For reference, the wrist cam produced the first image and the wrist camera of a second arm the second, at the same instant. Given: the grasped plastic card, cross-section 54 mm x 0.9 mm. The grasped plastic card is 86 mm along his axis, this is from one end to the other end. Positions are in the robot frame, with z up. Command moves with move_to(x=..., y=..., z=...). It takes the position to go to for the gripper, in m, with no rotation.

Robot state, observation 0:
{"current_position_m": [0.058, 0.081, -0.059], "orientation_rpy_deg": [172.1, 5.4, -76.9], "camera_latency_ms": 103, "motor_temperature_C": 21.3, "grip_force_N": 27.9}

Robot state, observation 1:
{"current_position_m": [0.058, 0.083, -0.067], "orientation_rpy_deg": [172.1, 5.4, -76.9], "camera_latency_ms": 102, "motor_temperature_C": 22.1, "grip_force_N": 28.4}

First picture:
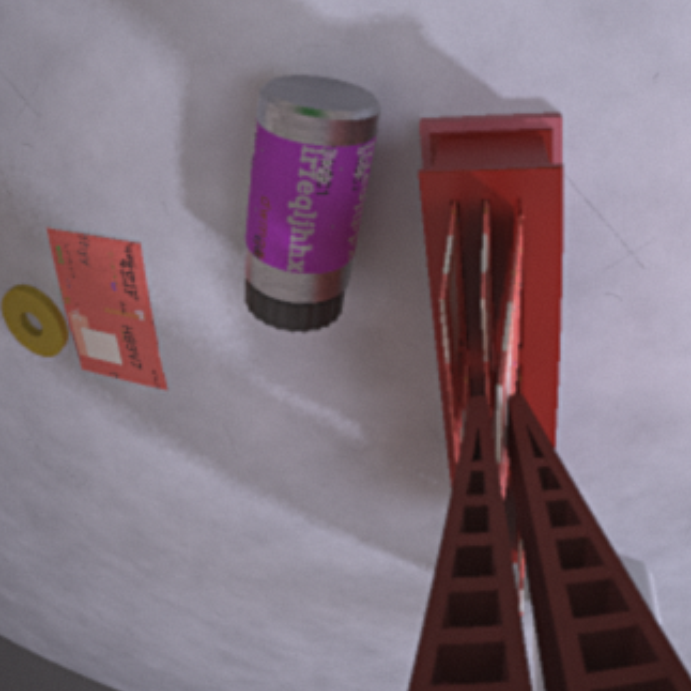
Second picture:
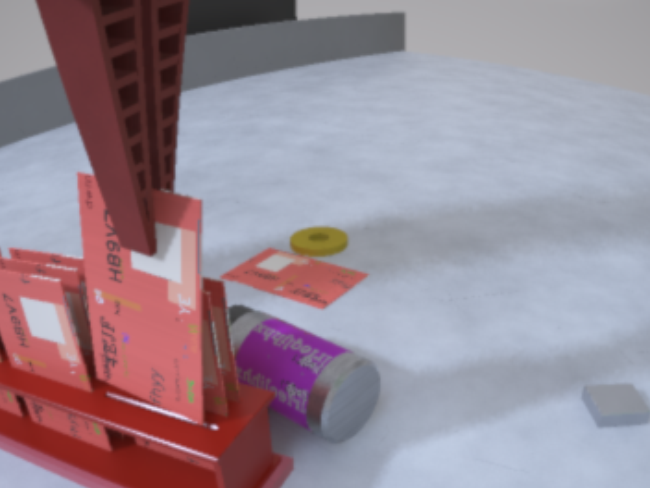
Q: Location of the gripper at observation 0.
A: [0.058, 0.081, -0.059]
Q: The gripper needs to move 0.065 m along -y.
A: move_to(x=0.058, y=0.018, z=-0.067)
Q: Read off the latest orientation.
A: [172.1, 5.4, -76.9]
